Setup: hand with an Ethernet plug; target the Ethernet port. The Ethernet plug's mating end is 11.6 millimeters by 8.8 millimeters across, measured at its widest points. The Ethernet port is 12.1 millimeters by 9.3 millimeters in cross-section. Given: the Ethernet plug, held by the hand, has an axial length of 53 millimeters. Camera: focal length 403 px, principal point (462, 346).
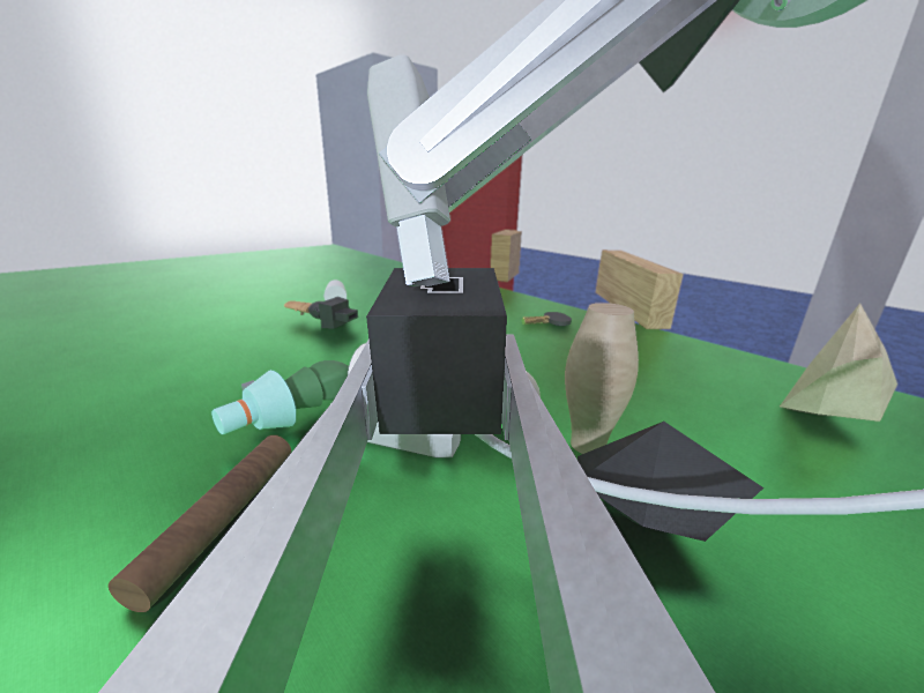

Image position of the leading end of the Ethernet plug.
(430, 282)

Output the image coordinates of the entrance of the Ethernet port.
(446, 284)

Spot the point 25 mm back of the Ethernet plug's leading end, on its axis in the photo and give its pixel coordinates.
(414, 183)

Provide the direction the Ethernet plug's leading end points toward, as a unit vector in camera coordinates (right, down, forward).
[0.16, 0.99, 0.00]

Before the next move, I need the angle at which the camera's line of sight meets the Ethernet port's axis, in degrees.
73

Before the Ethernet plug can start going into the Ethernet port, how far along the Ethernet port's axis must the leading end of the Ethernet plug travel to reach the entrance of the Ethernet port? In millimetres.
3.8 mm

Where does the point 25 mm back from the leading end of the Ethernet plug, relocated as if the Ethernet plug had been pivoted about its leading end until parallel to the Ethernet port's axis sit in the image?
(426, 174)

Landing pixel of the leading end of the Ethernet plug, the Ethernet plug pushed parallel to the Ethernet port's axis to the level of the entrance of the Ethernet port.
(430, 296)

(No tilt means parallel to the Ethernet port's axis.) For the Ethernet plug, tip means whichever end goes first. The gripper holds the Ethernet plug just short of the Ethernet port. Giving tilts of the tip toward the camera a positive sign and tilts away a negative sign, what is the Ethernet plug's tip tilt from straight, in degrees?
+26°

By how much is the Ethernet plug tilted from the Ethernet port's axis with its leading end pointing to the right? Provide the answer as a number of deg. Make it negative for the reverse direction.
8

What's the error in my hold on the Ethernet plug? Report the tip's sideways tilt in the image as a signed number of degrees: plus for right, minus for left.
8°

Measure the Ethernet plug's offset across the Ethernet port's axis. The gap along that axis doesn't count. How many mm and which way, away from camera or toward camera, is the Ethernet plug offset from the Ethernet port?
9.9 mm toward the camera.

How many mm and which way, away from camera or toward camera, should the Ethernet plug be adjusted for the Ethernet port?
9.9 mm away from the camera.

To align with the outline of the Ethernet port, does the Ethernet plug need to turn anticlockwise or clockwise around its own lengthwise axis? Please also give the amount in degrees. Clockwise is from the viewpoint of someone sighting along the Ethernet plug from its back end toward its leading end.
15° anticlockwise

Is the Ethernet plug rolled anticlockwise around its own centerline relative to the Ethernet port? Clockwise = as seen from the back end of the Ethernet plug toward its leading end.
No
